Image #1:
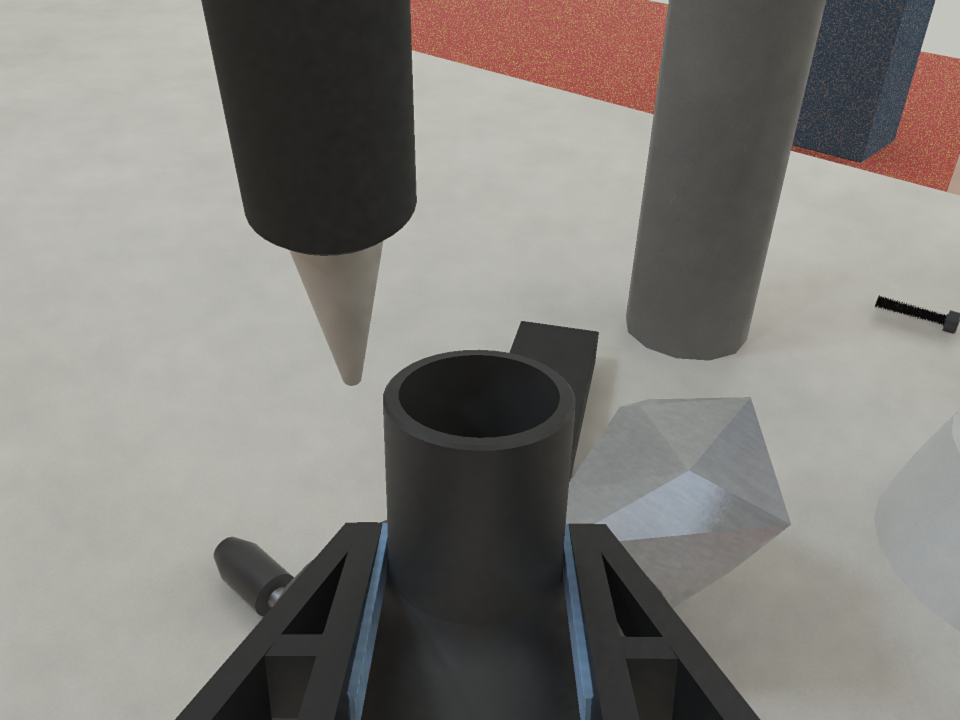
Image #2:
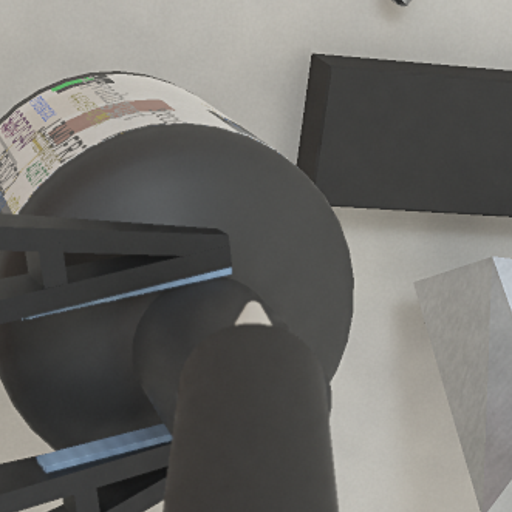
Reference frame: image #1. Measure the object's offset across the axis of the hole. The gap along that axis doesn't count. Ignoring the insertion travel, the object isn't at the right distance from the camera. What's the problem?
It's too far from the camera.
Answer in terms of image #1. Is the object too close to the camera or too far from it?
Too far
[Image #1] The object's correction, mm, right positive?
14.4 mm
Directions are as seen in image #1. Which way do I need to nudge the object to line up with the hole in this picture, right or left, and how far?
Right, 14.4 mm
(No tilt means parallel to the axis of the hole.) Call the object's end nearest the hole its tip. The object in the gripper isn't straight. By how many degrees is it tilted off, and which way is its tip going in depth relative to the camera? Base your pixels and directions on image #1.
17°, tip away from the camera
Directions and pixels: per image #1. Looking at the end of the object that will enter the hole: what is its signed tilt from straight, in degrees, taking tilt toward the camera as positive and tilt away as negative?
-17°
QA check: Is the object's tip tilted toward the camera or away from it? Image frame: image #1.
The tip is tilted 17° away from the camera.
